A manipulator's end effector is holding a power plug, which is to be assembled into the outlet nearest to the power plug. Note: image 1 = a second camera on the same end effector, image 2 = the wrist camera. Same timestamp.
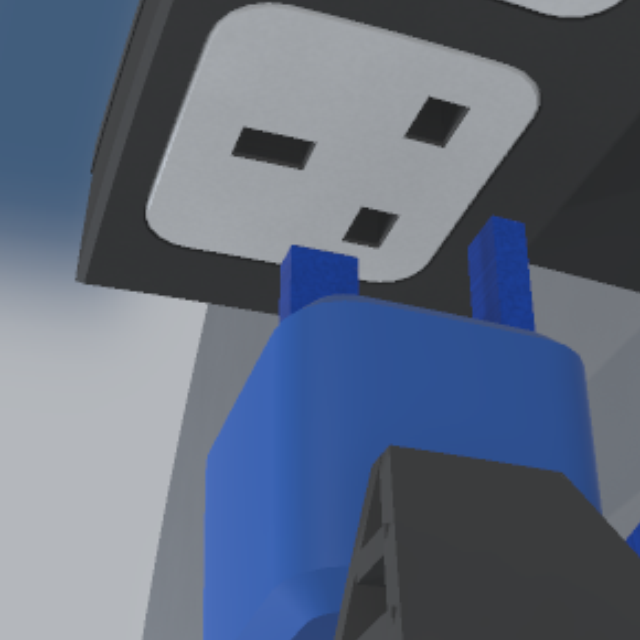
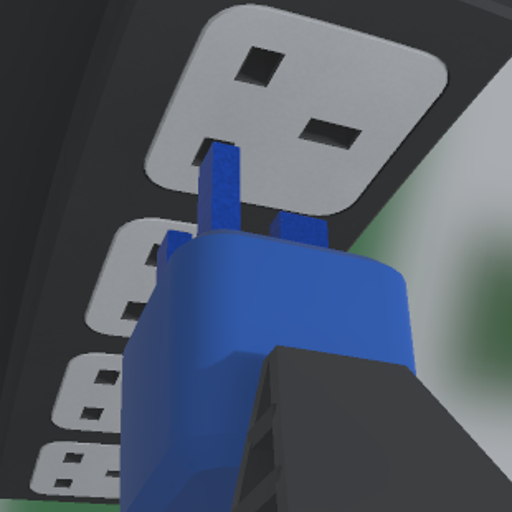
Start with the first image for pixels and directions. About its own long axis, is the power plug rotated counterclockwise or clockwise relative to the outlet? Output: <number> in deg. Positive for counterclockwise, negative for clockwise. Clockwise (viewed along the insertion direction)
-1
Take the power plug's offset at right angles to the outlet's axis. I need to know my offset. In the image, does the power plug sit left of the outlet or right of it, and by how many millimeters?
Right of it, 6.1 mm
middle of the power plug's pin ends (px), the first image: (380, 270)
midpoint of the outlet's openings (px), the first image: (331, 161)
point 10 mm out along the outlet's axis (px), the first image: (329, 221)
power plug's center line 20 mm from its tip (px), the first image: (384, 416)
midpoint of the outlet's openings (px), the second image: (288, 124)
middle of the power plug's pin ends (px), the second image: (253, 211)
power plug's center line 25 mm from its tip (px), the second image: (256, 351)
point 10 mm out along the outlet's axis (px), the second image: (291, 169)
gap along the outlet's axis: 17.9 mm
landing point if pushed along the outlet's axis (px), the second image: (251, 127)
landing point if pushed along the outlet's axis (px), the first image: (380, 158)
